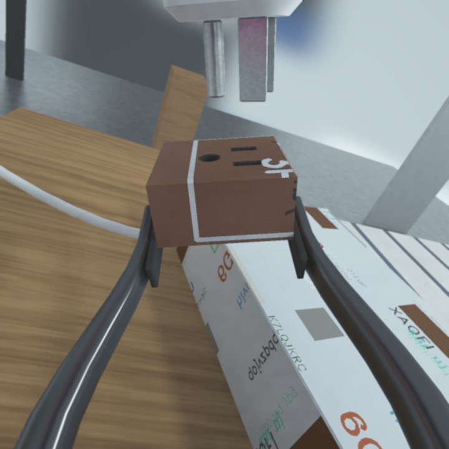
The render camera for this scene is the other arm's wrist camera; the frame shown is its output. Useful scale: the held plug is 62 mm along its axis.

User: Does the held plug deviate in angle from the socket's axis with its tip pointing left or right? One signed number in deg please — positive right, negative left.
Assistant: 0
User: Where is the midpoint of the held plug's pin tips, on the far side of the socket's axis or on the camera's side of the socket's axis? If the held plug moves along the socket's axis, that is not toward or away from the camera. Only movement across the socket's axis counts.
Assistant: camera's side
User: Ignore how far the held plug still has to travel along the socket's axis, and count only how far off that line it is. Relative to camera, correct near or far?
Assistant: Far
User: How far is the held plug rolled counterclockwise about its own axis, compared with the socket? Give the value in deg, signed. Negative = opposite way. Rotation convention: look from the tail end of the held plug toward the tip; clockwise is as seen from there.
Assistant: -17
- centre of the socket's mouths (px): [228, 156]
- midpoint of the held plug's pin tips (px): [238, 96]
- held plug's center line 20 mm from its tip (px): [236, 4]
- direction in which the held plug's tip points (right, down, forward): [0.05, 0.86, 0.51]
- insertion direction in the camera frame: [0.05, 0.86, 0.51]
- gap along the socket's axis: 1.84 cm
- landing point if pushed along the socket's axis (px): [240, 163]
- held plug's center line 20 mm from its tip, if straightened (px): [236, 4]
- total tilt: 0°
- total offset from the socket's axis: 0.68 cm
